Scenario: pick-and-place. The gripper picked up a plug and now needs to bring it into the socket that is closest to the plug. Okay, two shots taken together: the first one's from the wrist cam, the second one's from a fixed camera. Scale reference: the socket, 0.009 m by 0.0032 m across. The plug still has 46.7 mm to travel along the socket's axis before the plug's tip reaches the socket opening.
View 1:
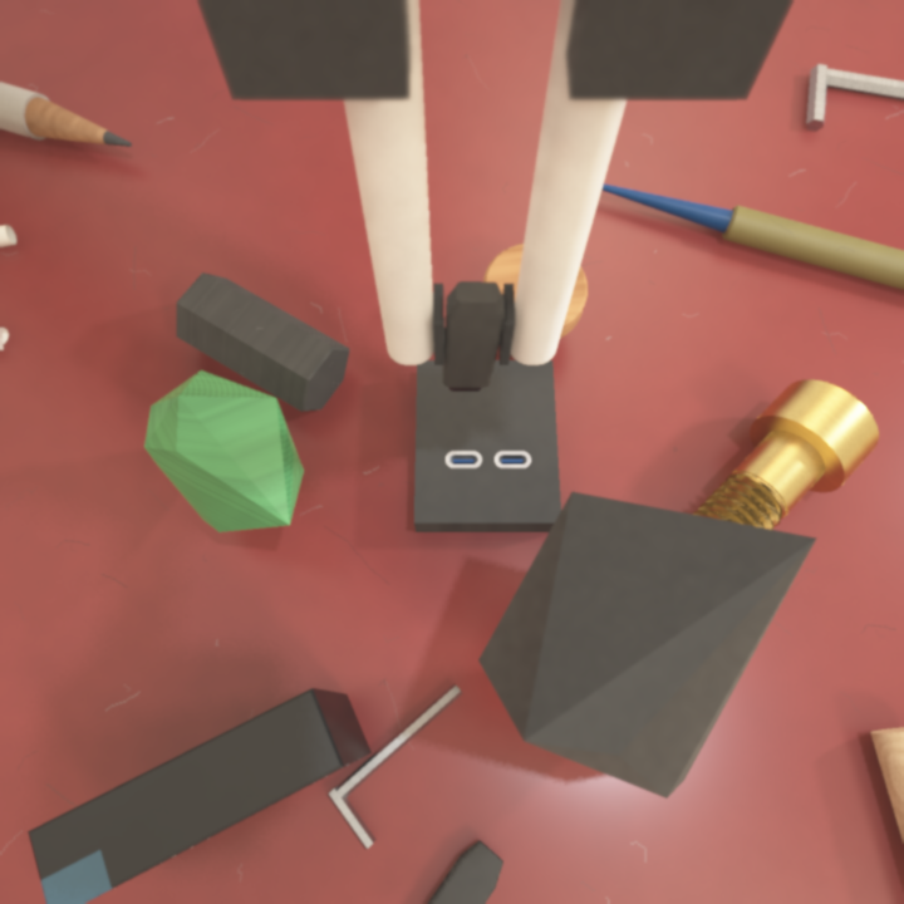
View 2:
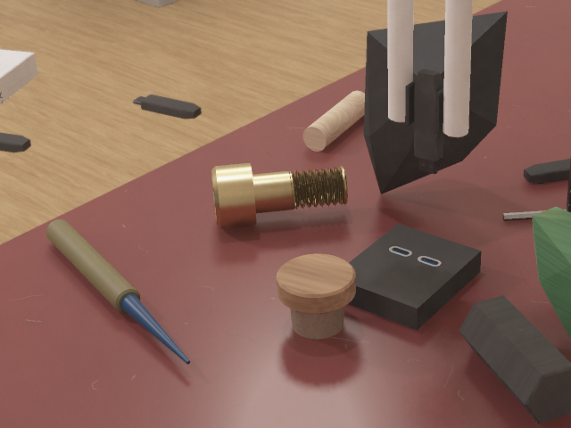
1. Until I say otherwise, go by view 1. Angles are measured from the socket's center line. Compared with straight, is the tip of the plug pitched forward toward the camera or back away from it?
The tip is pitched back away from the camera.
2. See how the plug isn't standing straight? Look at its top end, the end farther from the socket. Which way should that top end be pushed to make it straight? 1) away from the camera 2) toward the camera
1
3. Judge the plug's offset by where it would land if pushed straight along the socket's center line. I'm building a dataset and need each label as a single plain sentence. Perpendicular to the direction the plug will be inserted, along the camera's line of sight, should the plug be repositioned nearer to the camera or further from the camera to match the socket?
It should be repositioned nearer to the camera.
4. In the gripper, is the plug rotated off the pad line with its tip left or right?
left
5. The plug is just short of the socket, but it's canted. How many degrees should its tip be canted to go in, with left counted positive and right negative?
-2°
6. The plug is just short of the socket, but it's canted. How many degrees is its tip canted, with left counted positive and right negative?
+2°
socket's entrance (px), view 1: x=463, y=459
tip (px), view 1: x=464, y=387
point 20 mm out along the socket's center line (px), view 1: x=464, y=436
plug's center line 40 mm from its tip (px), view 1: x=475, y=305
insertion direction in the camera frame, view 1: [0.00, 0.35, 0.94]
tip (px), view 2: x=428, y=171
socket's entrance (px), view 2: x=429, y=261
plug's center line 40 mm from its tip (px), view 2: x=428, y=83
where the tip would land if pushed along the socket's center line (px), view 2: x=427, y=263
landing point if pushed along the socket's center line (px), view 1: x=462, y=452
